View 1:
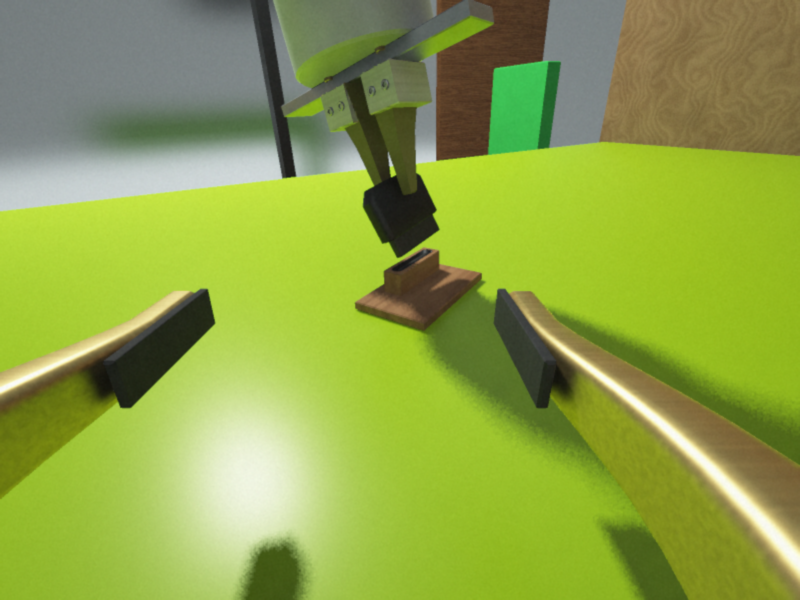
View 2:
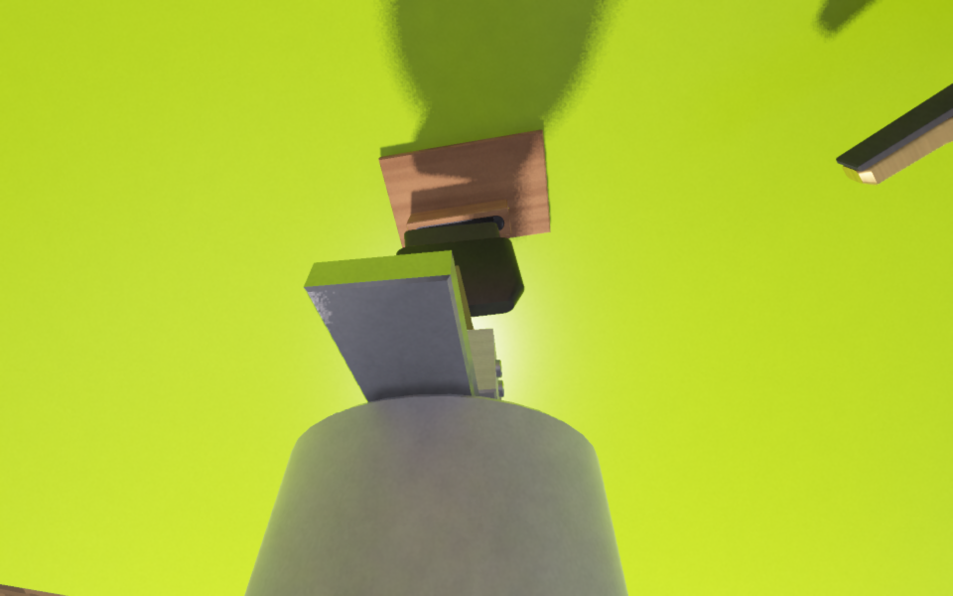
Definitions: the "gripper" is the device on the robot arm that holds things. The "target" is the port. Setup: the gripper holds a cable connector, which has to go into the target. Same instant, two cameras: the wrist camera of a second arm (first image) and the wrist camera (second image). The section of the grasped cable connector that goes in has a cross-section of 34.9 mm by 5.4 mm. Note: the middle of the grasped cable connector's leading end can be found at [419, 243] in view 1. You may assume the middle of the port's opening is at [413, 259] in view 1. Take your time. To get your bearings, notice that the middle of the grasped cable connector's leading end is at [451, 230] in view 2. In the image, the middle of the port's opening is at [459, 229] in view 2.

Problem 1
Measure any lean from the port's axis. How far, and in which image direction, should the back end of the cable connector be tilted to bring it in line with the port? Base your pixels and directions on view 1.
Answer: 25.5° to the right
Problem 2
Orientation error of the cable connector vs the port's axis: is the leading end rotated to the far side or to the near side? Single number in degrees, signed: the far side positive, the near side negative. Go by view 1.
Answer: -9.7
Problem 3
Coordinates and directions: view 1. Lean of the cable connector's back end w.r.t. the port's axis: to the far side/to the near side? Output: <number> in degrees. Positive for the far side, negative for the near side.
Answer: 9.7
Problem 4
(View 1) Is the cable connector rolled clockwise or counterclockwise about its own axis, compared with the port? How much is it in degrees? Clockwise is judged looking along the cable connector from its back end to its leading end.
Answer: Clockwise, 9.0 deg
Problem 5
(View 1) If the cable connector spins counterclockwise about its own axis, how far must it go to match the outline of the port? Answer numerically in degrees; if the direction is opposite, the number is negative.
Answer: 9.0
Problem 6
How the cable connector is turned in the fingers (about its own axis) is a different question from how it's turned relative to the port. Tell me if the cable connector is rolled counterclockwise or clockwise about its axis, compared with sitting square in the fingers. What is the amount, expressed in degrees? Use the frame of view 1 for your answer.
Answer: Clockwise, 6.3 deg
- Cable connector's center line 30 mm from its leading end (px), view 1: [393, 191]
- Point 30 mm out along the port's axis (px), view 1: [411, 204]
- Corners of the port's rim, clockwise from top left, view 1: [390, 269], [424, 249], [433, 250], [399, 271]
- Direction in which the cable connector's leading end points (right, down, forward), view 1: [0.46, 0.85, 0.26]
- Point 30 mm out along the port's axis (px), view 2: [454, 260]
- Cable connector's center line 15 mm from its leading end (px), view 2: [456, 261]
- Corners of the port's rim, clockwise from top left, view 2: [414, 228], [501, 215], [503, 229], [418, 242]
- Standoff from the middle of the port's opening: 9.3 mm
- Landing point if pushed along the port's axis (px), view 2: [452, 222]
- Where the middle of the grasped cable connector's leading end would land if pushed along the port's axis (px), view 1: [419, 259]
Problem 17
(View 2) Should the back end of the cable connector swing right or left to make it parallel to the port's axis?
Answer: Left
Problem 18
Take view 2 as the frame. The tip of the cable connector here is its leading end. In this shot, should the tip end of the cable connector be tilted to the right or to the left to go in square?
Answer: It should be tilted to the right.
